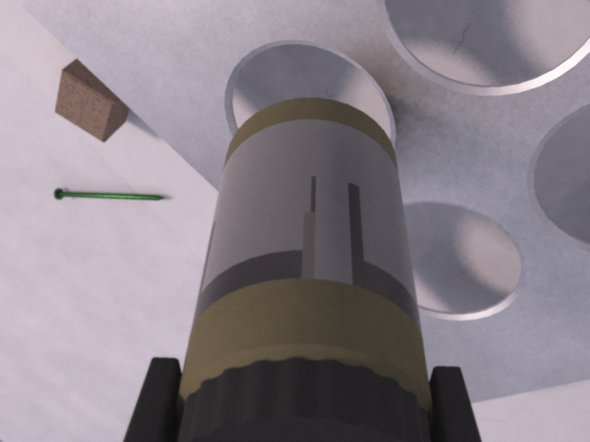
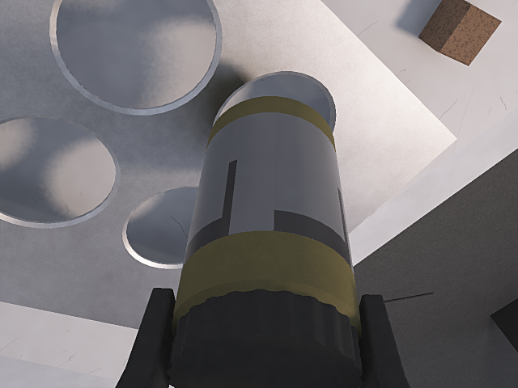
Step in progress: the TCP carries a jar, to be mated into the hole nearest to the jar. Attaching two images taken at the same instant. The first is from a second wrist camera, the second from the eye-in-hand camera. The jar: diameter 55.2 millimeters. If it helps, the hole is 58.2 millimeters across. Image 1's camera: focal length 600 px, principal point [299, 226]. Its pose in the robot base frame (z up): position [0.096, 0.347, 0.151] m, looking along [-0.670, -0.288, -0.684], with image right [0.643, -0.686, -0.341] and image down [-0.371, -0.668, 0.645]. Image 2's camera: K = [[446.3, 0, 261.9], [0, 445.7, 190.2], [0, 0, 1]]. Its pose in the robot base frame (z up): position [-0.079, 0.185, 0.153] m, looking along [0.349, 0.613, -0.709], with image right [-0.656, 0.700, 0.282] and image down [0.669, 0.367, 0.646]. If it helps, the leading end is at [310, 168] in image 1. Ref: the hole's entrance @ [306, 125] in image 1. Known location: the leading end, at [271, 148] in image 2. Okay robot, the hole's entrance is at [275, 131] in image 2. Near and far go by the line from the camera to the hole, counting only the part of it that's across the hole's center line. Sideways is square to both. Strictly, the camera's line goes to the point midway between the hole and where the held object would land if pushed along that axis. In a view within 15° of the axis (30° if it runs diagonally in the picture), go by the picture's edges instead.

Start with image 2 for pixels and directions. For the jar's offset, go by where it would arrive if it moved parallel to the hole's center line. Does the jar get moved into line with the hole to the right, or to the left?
right

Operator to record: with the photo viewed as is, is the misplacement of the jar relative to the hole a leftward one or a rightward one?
Leftward

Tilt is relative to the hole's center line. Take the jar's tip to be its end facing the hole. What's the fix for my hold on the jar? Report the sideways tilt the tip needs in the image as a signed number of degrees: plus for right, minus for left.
-16.8°

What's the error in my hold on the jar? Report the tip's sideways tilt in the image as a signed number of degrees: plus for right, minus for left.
16.8°

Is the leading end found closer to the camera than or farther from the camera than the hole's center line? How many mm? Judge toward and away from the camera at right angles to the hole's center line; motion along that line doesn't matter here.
Closer, 7 mm
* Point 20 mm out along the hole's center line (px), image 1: [286, 158]
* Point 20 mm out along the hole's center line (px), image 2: [289, 156]
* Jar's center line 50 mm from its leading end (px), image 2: [268, 234]
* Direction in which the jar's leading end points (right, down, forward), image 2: [0.03, -0.68, 0.73]
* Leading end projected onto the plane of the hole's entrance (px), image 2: [260, 127]
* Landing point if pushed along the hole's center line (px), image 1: [327, 139]

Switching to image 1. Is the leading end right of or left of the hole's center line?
Right

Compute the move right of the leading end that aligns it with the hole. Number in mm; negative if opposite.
-8
